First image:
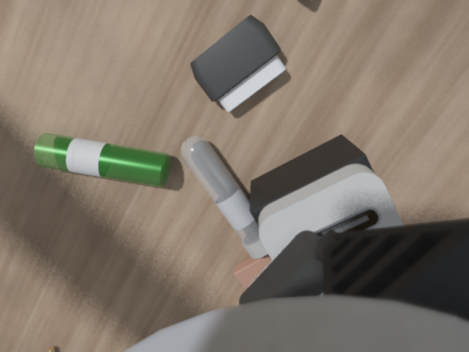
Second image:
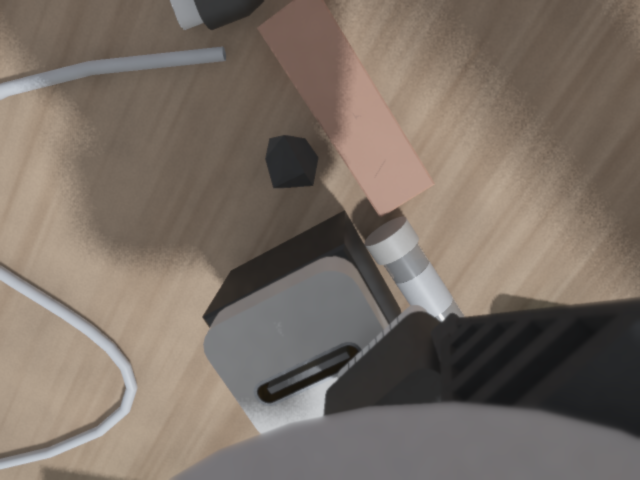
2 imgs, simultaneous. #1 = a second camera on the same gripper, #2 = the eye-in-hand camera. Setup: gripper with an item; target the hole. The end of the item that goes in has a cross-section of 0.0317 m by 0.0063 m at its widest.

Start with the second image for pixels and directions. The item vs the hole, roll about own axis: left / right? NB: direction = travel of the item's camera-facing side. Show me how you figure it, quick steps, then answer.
Across its leading end, its midline runs from (342, 382) to (423, 307)
Matched to the hole, that would run from (329, 368) to (437, 323)
So it's rolled about 21° left
Answer: left

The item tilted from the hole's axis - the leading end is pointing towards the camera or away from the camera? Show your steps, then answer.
If it were straight, the item would be seen about 30° from end-on
It's seen about 36° from end-on
Its rear end leans 36 - 30 = 6° away from the camera, so its leading end points towards the camera
Answer: towards

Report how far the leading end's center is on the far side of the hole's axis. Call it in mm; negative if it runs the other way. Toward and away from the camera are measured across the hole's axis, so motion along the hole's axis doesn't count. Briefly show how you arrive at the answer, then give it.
The second image: leading end at (381, 346), hole at (307, 374)
The first image: leading end at (279, 264), hole at (335, 233)
Let g be the gap along the axis, d the offset away from the second image's camera, and s the offset to the right in the second image
s ≈ 19.8 mm
In the second image it looks -9.6 mm out along the axis: 0.55 g + 0.83 d - 0.11 s = -9.6
In the first image it looks 2.5 mm out along the axis: 0.49 g - 0.78 d - 0.39 s = 2.5
Solving: g = 3.2 mm, d = -11.1 mm
Answer: -11.1

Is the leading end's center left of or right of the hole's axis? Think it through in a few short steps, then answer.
Leading end at (381, 346), hole at (307, 374)
Gap along the axis ≈ 3.1 mm
Pushed straight in, it lands at (380, 340)
Its miss has a component of 72.5 px right
Scale that way ≈ 3.67 px/mm
Offset = 72.5 / 3.67 = 19.8 mm
Answer: right

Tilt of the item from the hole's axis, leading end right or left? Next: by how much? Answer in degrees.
right, 1°

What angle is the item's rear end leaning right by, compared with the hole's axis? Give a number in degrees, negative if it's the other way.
-1
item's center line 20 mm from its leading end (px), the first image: (285, 293)
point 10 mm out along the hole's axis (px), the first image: (341, 247)
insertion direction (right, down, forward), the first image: [0.05, -0.30, 0.95]
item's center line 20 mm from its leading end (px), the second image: (385, 399)
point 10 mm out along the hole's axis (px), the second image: (304, 396)
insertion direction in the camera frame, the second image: [0.05, -0.30, 0.95]
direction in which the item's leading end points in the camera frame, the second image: [0.07, -0.40, 0.91]
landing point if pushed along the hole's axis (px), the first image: (278, 260)

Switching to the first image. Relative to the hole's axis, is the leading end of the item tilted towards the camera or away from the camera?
away
